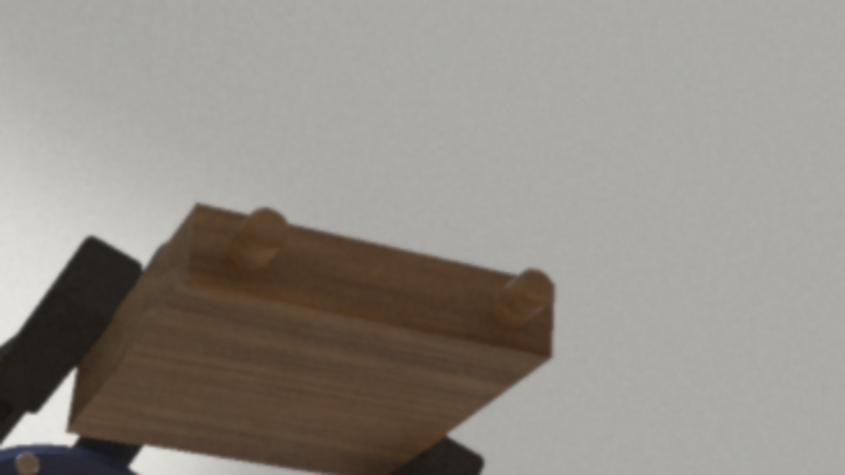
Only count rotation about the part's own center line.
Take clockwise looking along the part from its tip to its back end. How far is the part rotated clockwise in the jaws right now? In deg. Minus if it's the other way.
-19

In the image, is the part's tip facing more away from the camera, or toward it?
Toward
